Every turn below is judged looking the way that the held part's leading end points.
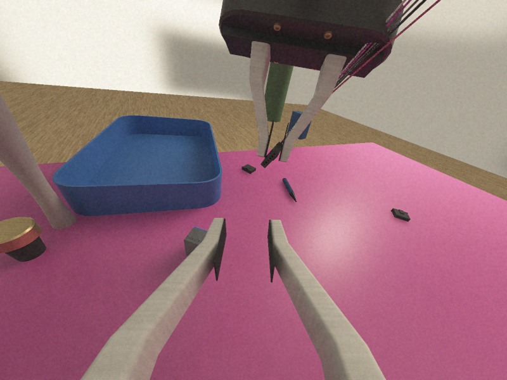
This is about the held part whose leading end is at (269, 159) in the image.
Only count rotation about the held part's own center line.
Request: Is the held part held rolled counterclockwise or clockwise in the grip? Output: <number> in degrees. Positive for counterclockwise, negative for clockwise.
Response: +27.6
